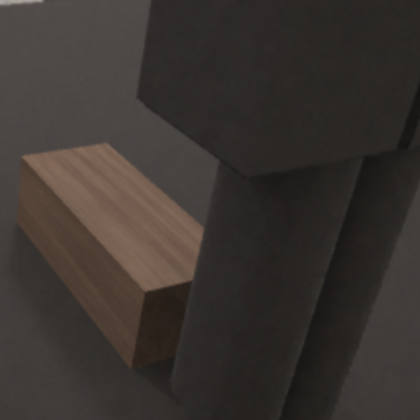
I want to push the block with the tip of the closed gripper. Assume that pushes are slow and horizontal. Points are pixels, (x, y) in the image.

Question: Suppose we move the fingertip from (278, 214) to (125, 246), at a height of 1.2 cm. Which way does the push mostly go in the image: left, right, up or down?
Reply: left

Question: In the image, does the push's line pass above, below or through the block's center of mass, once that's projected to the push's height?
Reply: Below it

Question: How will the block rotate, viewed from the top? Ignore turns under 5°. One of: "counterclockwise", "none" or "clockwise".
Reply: clockwise
